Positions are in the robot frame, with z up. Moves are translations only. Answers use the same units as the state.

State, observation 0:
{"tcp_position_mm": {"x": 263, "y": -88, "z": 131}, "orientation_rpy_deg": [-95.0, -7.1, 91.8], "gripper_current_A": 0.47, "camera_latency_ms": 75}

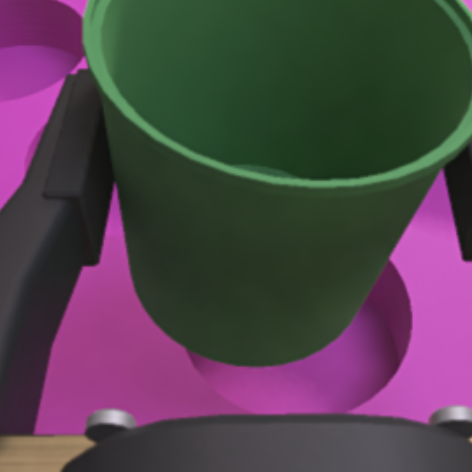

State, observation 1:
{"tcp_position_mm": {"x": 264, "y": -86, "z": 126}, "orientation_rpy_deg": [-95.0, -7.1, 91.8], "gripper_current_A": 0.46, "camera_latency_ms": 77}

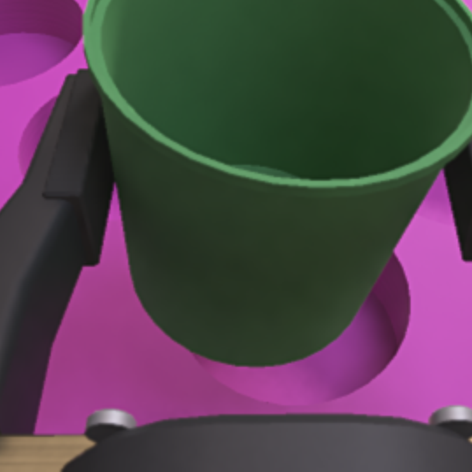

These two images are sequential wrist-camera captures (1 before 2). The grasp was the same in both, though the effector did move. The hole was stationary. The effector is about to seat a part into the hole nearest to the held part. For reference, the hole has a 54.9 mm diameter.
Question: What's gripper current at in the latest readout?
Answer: 0.46 A

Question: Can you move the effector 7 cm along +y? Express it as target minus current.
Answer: {"x": 0, "y": 70, "z": 0}
